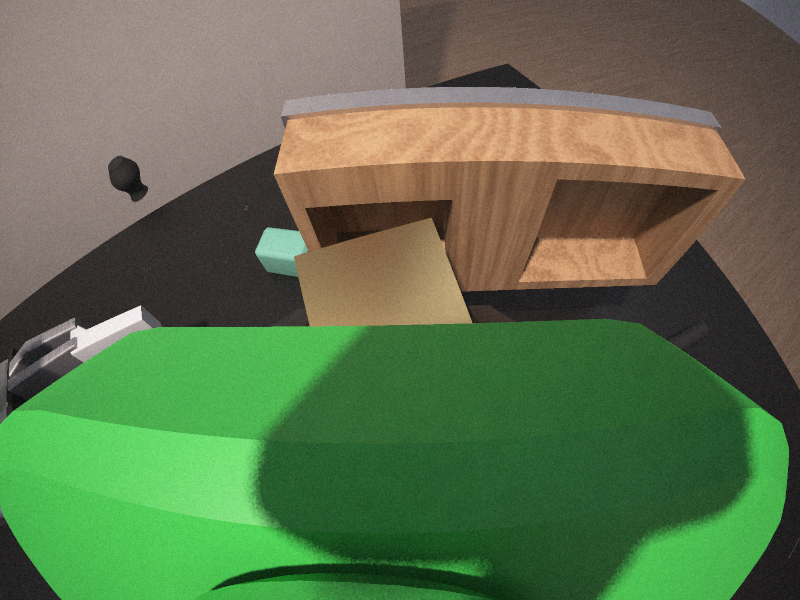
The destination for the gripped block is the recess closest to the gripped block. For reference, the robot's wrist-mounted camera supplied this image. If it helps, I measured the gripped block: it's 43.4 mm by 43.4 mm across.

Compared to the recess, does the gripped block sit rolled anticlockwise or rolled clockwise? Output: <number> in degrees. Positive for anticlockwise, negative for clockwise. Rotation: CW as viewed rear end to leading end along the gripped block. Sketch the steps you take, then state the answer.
Across its leading end, its midline runs from [308, 282] to [427, 248]
Matched to the recess, that would run from [309, 283] to [427, 247]
So it's rolled about 2° clockwise
=> -2

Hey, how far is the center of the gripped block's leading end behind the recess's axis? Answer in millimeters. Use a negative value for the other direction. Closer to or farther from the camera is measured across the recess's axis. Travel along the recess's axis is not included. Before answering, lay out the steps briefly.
Leading end at [368, 265], recess at [384, 244]
Gap along the axis ≈ 10.3 mm
Pushed straight in, it lands at [369, 240]
Its miss has a component of 3.3 px toward the viewer
Scale that way ≈ 1.54 px/mm
Offset = 3.3 / 1.54 = 2.1 mm
=> -2.1

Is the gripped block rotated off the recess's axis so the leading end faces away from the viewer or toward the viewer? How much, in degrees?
5° toward

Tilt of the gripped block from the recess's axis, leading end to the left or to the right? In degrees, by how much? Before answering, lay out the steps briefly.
Leading end at [368, 265]
20 mm back along its center line: [384, 317]
If it were straight, that would be at [367, 318]
The difference has a component of 17.7 px to the right
At about 3.04 px/mm, that's 17.7 / 3.04 = 5.8 mm
Its rear end leans asin(5.8 / 20) = 17° that way, so its leading end points to the left
=> 17° left

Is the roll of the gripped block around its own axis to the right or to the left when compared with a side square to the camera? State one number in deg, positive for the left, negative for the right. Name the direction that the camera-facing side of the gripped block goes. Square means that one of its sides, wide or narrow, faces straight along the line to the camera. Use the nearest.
-3
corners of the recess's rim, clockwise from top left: [305, 208], [452, 199], [447, 273], [333, 278]
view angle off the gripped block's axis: 65°
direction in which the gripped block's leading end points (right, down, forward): [-0.30, -0.90, 0.32]
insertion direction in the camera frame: [-0.01, -0.90, 0.44]
